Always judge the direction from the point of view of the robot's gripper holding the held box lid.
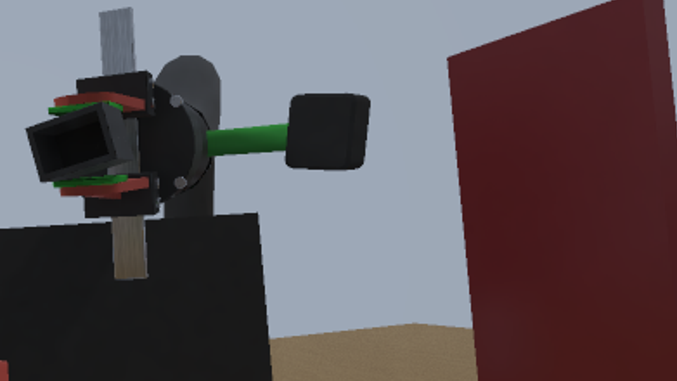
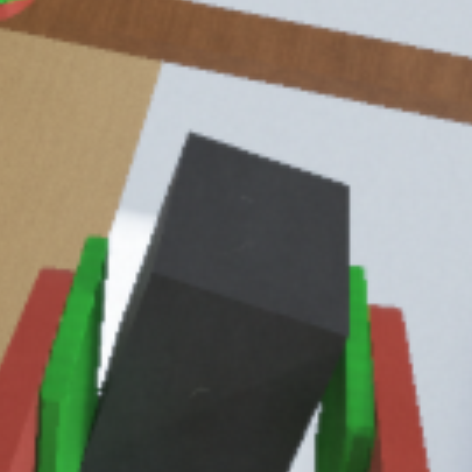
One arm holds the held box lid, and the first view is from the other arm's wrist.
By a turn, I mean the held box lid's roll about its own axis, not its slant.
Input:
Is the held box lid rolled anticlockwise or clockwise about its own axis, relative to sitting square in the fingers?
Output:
clockwise
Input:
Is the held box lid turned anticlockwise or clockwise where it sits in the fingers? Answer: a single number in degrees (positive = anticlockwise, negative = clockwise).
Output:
-12.8
